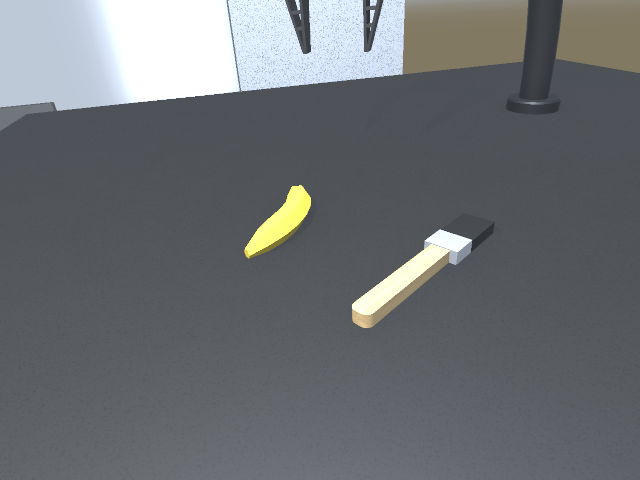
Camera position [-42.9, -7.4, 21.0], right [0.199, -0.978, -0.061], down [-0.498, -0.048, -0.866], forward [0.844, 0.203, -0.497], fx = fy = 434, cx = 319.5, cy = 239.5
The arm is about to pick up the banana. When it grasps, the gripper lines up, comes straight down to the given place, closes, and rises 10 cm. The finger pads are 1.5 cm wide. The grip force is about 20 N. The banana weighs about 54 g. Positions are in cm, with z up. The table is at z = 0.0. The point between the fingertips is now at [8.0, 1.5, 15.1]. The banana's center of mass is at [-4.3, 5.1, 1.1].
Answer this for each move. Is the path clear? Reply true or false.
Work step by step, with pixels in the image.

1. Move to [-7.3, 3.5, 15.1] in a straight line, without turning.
Path of the gripper's tip: [336, 51] to [281, 77]
Height above the table: 15.1 cm to 15.1 cm
Nothing is in the way.
Answer: true
